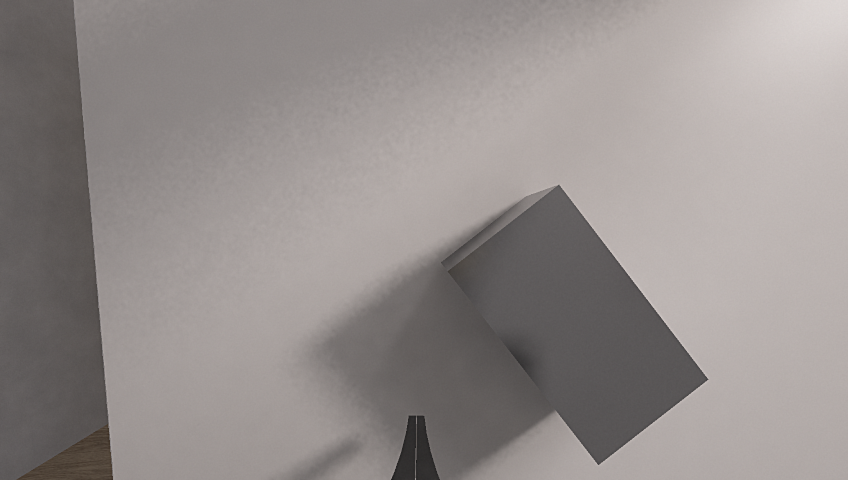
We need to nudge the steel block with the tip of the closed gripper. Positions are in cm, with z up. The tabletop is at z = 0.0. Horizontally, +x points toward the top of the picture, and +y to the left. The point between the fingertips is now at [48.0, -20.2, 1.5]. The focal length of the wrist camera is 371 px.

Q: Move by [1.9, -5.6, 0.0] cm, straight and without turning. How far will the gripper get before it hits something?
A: About 3.7 cm

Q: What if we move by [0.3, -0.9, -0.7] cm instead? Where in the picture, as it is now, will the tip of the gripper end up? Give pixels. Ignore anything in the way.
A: [441, 402]

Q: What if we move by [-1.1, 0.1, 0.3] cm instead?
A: [412, 461]

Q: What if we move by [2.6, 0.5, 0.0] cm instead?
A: [400, 342]
